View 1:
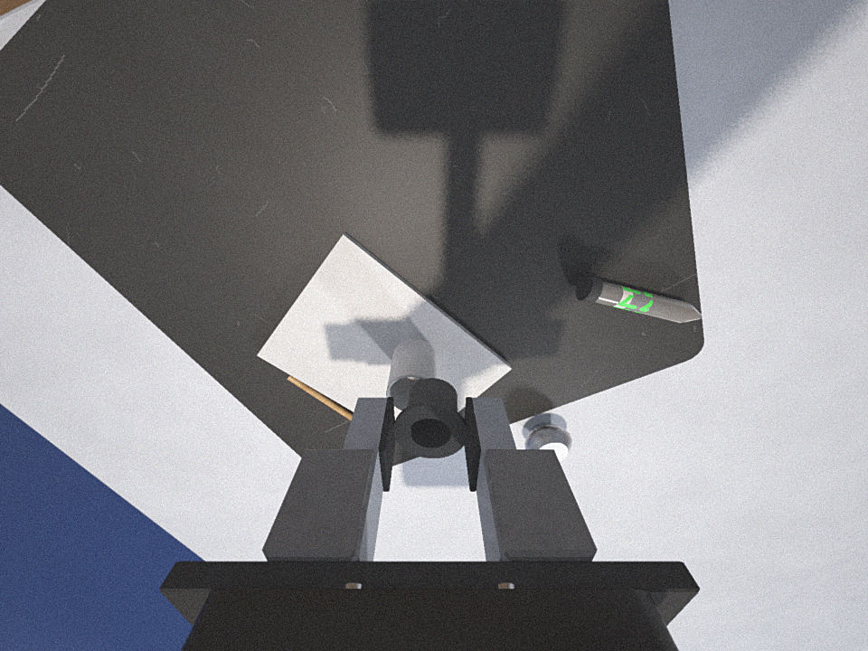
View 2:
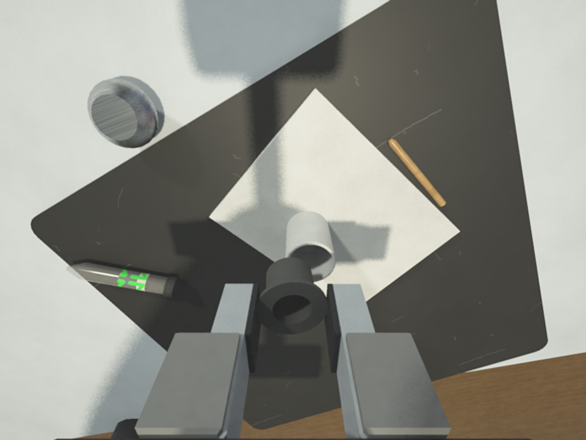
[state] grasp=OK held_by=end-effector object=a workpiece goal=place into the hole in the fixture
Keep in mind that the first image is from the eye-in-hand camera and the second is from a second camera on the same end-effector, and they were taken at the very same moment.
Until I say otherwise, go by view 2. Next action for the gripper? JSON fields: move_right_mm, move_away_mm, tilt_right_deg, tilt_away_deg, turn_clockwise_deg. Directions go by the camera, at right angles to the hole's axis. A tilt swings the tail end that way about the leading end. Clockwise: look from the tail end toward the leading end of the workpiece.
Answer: {"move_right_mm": 10.7, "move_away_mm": -3.2, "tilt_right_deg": -4, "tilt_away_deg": 0, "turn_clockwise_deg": 0}
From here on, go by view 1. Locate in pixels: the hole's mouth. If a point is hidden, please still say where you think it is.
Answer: (411, 395)
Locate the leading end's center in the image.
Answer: (433, 397)
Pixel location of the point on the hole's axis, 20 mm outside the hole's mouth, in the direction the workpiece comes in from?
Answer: (409, 427)
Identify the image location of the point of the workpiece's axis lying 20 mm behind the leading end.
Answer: (430, 430)
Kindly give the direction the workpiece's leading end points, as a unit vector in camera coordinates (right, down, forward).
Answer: [0.07, -0.49, 0.87]
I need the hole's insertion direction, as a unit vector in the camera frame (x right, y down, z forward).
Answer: [0.00, -0.49, 0.87]
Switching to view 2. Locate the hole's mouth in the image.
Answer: (310, 263)
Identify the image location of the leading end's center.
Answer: (289, 276)
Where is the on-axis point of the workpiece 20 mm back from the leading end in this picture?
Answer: (292, 306)
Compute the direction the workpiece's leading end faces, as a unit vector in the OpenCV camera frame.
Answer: [-0.07, -0.48, 0.87]
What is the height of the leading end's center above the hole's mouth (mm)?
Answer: 5.1 mm
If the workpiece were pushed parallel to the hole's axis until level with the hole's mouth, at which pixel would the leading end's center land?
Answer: (289, 269)
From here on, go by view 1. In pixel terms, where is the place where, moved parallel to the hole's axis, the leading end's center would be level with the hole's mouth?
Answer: (433, 389)
